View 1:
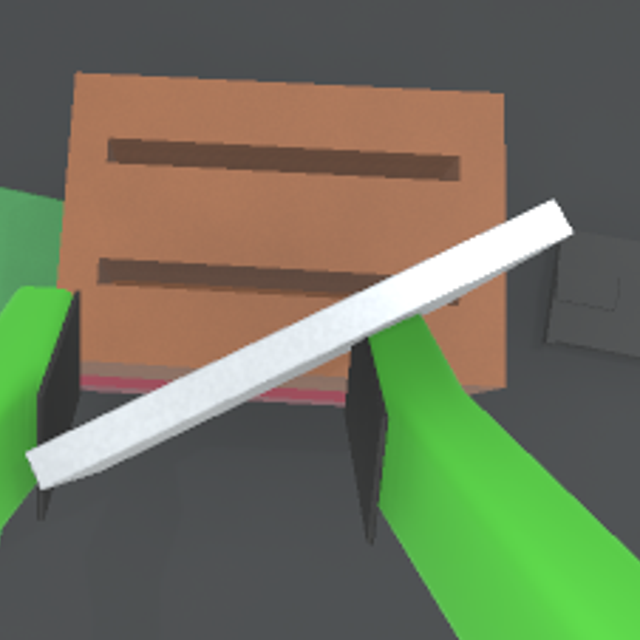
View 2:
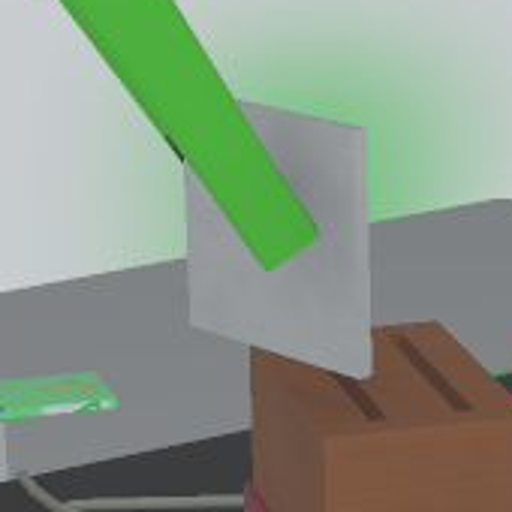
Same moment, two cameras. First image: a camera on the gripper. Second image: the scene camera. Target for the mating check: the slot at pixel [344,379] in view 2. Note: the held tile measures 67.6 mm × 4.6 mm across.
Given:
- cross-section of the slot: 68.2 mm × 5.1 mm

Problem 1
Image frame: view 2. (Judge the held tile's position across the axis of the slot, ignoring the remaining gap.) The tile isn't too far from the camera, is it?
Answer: No, it isn't.
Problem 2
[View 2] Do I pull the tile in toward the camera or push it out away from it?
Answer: Push it out away from the camera, 3.4 mm.
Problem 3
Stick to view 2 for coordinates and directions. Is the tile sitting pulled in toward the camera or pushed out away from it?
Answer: Pulled in toward the camera, 3.4 mm.
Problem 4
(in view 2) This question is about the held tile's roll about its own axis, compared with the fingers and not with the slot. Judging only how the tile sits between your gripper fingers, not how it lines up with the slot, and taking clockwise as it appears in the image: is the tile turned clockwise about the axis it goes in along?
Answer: No
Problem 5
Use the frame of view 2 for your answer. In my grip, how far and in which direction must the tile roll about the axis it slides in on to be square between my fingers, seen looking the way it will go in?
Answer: 29° clockwise
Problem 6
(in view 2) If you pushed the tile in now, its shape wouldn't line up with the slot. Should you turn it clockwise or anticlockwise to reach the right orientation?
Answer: Turn it clockwise.
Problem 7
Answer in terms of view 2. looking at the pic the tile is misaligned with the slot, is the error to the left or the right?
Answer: to the left
